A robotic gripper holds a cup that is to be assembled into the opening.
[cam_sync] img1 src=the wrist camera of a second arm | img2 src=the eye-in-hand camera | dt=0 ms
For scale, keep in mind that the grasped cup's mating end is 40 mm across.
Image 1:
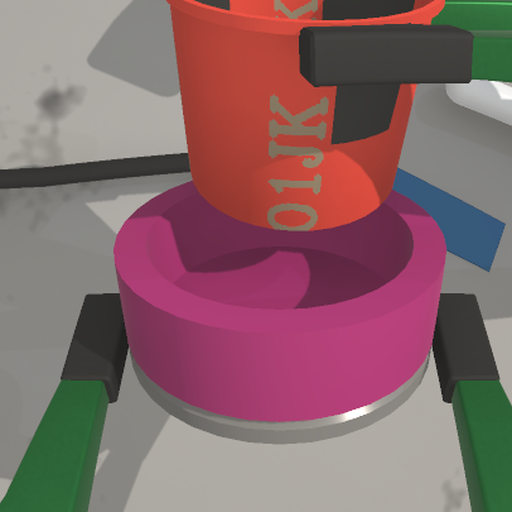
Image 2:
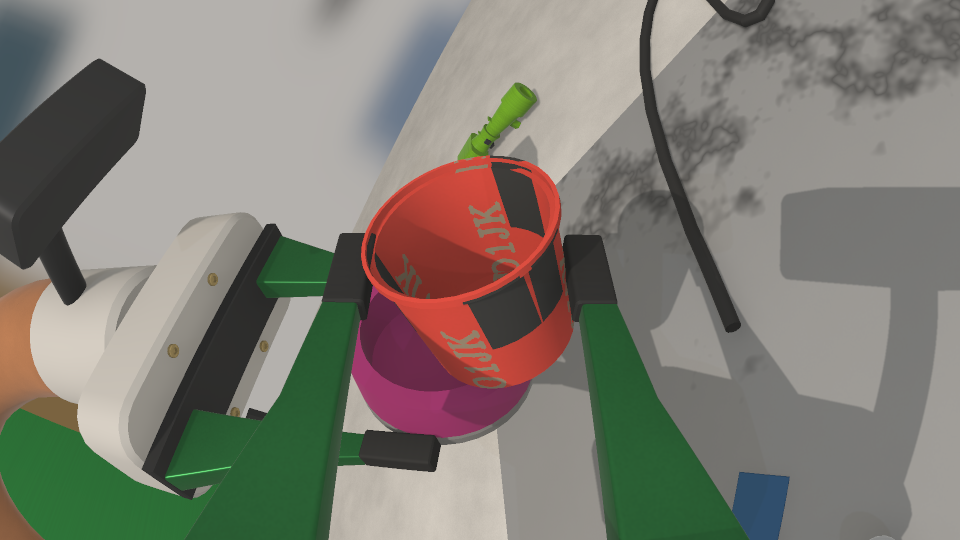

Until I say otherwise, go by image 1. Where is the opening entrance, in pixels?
[279, 232]

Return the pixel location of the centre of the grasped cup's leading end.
[293, 163]

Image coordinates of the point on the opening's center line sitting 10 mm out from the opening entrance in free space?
[279, 179]

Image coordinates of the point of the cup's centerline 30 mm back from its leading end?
[300, 23]

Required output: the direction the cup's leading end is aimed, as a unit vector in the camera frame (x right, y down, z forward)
[-0.03, 0.63, 0.77]

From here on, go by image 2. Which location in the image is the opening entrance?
[437, 322]

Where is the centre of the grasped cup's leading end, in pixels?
[502, 325]

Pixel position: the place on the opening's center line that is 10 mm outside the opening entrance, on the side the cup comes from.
[432, 300]

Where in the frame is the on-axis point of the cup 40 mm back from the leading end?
[456, 220]

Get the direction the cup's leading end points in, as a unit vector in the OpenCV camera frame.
[0.29, 0.66, 0.70]

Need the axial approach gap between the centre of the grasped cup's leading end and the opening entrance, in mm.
4.6 mm

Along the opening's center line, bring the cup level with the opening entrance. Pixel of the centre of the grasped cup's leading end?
[503, 334]

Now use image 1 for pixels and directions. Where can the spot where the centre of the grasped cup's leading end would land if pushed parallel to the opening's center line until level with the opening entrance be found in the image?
[292, 185]

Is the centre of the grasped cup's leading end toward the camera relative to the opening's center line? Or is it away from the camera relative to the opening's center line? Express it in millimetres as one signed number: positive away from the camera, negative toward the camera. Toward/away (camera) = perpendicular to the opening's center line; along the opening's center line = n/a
19.7

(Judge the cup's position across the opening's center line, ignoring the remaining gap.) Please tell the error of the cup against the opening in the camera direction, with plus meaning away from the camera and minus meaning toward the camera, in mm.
+19.7 mm

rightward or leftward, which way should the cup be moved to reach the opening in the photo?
leftward

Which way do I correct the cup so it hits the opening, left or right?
left

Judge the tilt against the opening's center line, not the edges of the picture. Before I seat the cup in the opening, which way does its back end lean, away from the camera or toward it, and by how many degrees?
Toward the camera, by 13 degrees.

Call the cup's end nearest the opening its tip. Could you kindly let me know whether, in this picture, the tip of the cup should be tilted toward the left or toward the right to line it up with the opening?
The tip should be tilted toward the right.
